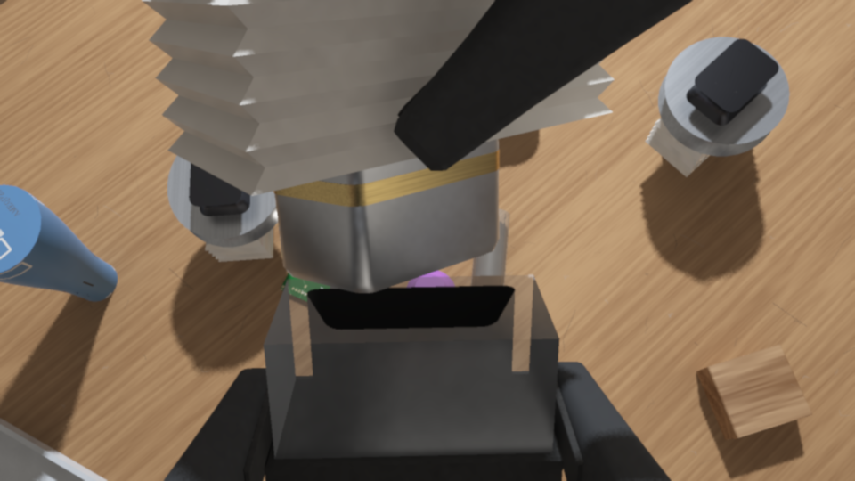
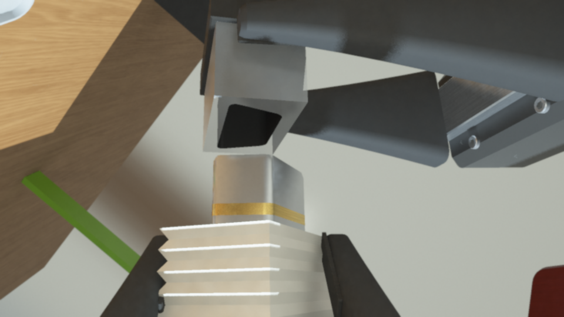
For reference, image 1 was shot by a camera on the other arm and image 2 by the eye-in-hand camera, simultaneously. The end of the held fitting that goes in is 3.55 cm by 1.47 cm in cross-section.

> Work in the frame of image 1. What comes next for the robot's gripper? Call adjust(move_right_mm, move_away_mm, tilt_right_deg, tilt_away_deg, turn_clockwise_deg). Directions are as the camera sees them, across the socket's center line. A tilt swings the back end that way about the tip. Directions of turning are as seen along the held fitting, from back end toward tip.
adjust(0.3, 5.0, 2, 0, 35)
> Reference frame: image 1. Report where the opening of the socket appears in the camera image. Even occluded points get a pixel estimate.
[411, 306]
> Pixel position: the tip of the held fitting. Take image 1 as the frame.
[408, 257]
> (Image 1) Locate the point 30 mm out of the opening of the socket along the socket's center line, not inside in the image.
[408, 126]
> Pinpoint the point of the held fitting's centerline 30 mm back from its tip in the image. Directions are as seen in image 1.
[397, 56]
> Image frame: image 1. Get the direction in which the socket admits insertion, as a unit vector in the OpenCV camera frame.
[0.01, 0.94, 0.35]
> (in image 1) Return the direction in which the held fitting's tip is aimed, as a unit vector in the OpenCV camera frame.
[0.04, 0.93, 0.35]
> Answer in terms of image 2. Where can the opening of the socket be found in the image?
[248, 130]
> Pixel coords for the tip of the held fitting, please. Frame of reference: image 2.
[265, 167]
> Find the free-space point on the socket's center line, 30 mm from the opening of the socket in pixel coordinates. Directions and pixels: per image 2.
[248, 234]
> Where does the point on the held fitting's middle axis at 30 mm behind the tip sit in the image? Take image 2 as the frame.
[266, 276]
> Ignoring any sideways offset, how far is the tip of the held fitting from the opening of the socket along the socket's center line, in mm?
10.9 mm
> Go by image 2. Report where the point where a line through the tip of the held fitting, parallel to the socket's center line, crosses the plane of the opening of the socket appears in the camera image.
[265, 131]
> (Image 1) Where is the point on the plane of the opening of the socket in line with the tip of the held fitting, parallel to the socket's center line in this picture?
[409, 320]
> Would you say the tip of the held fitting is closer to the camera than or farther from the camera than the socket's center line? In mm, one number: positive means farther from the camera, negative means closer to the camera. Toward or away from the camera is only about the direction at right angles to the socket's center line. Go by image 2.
+1.2
